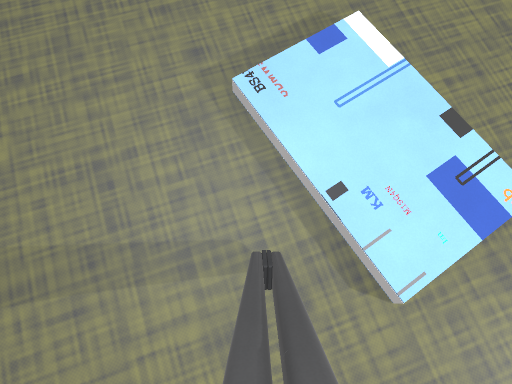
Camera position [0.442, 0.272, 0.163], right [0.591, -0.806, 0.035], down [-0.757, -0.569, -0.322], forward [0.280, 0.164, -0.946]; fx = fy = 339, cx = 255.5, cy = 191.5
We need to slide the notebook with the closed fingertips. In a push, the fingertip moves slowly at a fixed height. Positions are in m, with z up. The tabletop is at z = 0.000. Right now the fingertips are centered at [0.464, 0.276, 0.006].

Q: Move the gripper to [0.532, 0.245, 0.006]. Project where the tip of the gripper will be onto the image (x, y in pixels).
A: [396, 187]

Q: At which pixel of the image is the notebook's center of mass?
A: [373, 139]

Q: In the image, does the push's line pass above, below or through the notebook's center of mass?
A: Below it

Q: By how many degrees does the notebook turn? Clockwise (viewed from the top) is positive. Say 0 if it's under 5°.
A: -23

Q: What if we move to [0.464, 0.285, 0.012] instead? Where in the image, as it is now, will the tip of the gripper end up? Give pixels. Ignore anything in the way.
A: [250, 247]
